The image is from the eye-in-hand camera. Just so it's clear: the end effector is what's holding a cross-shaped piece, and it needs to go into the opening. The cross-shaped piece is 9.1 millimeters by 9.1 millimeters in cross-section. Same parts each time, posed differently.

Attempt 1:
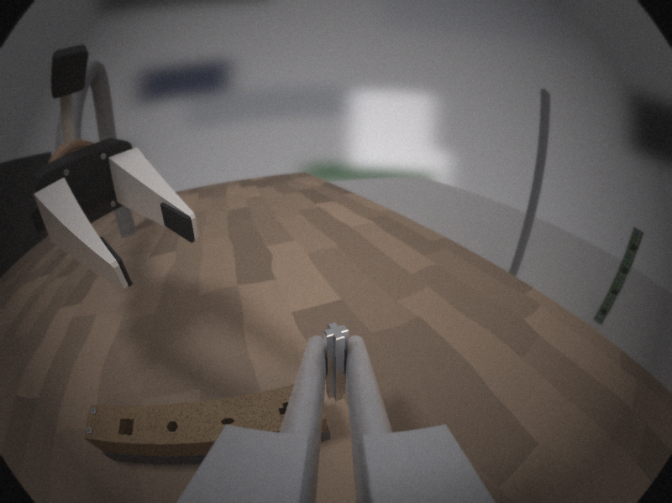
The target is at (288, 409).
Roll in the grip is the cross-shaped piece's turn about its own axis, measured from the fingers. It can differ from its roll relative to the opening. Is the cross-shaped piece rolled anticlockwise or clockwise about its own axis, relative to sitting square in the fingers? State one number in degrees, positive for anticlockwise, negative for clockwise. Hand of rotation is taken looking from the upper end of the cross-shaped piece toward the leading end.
22
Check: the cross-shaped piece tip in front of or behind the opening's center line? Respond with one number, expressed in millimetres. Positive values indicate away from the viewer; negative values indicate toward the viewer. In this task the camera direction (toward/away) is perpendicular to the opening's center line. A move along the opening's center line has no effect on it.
6.0
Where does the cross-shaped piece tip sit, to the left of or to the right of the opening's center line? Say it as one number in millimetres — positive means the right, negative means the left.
25.9
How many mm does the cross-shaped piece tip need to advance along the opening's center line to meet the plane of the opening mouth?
0.2 mm

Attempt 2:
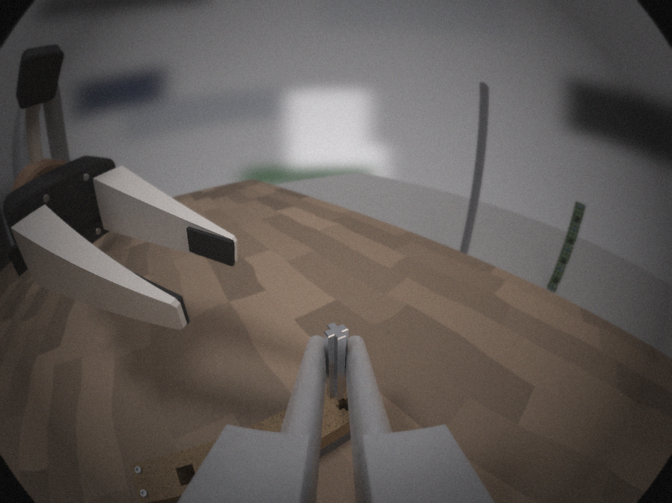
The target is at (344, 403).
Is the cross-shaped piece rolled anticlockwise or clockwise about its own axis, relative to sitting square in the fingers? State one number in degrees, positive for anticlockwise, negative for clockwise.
30
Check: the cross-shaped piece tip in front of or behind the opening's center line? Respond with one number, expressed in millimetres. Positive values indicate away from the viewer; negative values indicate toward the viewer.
0.2
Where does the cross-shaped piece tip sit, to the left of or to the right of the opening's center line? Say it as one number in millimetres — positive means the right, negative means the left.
-4.8
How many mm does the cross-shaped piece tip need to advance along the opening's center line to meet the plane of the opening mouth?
11.8 mm

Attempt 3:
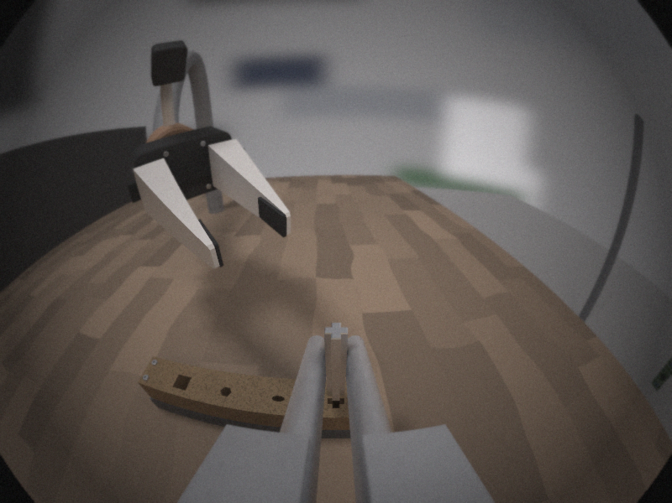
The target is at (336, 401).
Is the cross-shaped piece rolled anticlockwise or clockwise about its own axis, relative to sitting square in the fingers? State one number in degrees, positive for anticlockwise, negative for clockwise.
0
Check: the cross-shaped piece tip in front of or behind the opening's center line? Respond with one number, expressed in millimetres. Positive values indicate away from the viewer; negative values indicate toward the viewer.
0.0
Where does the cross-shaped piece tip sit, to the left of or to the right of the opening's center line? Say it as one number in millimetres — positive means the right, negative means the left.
0.0
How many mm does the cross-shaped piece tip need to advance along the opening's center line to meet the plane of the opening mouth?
9.1 mm

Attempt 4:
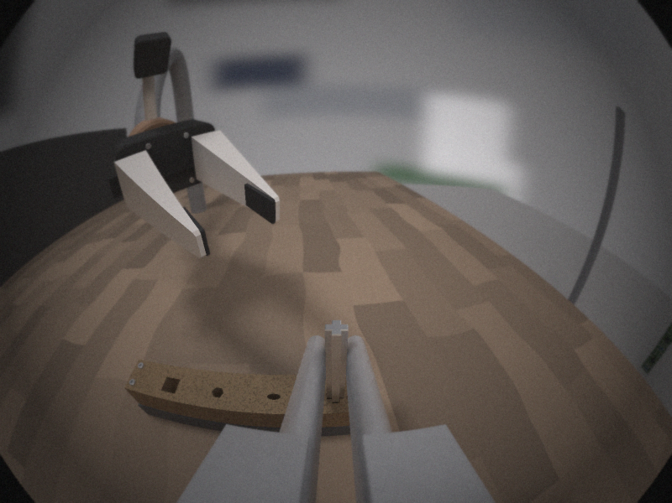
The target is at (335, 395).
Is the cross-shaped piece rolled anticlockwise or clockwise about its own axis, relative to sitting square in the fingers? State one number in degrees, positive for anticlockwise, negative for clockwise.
0
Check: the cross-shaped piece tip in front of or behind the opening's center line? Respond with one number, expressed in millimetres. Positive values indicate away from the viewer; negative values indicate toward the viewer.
0.0
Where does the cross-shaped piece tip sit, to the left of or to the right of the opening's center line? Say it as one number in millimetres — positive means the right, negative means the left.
0.1
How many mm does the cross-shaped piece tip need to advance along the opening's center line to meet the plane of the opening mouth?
0.4 mm

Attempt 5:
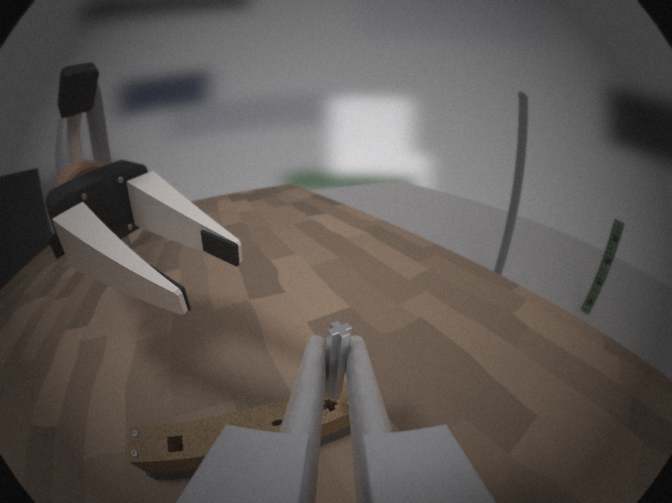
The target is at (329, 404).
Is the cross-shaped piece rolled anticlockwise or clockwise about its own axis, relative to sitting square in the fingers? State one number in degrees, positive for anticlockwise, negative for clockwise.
31
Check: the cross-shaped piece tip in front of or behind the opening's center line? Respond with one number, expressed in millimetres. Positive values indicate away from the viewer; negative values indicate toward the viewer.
-3.9
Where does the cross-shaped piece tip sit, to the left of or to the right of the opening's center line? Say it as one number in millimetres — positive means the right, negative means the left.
1.8
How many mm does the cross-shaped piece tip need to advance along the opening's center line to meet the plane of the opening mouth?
18.5 mm

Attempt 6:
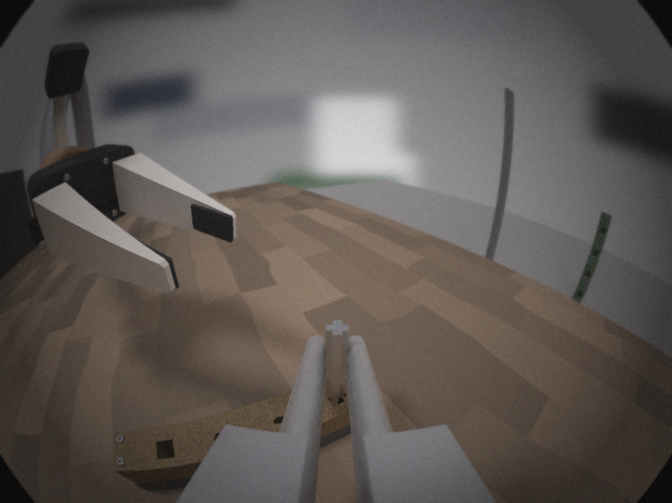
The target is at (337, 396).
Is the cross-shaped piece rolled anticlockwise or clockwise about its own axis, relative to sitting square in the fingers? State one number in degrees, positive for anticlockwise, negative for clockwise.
0
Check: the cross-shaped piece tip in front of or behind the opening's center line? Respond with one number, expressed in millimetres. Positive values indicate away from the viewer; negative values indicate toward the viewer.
-0.2
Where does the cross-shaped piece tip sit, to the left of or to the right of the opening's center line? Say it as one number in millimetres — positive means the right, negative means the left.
-1.3
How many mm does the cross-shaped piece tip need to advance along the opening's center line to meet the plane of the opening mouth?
1.7 mm

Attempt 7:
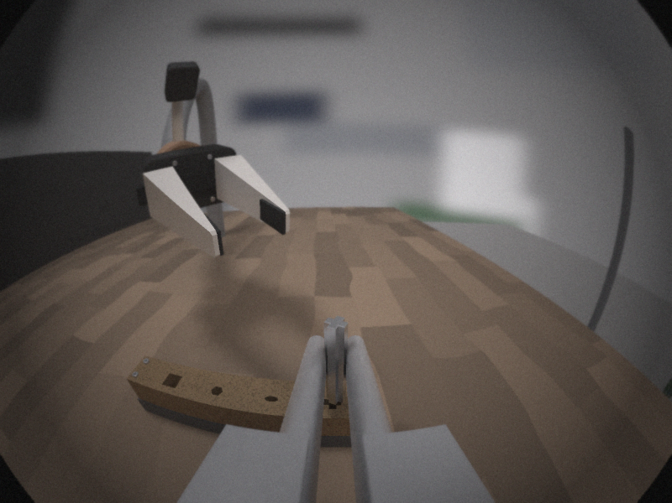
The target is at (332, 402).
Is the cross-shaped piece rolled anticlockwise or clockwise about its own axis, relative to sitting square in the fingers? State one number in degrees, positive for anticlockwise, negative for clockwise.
-25
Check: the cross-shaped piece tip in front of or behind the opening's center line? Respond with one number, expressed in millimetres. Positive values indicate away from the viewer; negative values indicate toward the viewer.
0.6
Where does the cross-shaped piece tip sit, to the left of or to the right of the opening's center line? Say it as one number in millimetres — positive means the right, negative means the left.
1.8
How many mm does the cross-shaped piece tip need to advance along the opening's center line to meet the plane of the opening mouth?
2.9 mm
